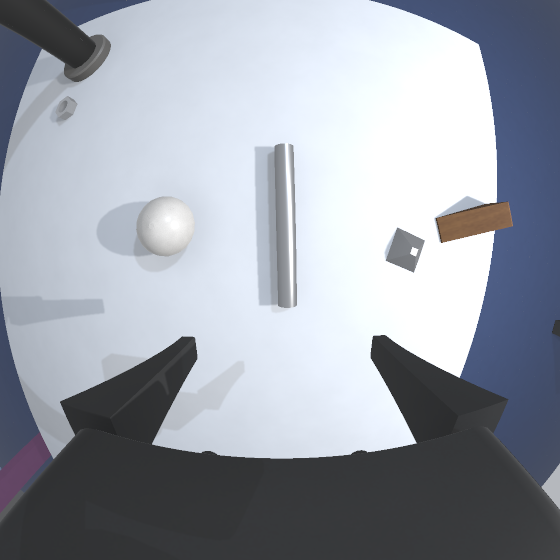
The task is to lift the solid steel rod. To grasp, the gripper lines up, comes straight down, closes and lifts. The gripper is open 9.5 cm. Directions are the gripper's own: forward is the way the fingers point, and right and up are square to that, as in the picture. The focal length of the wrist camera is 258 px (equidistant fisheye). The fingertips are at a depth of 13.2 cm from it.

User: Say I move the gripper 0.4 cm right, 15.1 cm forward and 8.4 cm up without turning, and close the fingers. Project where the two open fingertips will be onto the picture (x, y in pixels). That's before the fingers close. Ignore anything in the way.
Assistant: [241, 211] and [331, 210]

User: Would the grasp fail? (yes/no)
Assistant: no

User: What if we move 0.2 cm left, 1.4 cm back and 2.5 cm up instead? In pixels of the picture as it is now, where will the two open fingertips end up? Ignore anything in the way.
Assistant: [177, 311] and [381, 310]

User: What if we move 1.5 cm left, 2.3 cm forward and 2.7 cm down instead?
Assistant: [191, 368] and [334, 370]

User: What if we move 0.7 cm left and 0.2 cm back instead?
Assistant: [183, 348] and [360, 348]

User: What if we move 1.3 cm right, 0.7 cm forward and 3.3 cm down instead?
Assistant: [227, 391] and [381, 387]

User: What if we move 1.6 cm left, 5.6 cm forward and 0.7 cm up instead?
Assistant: [199, 307] and [327, 306]

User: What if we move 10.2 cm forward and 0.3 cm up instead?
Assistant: [231, 296] and [335, 296]

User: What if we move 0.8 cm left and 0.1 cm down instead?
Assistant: [183, 349] and [357, 349]
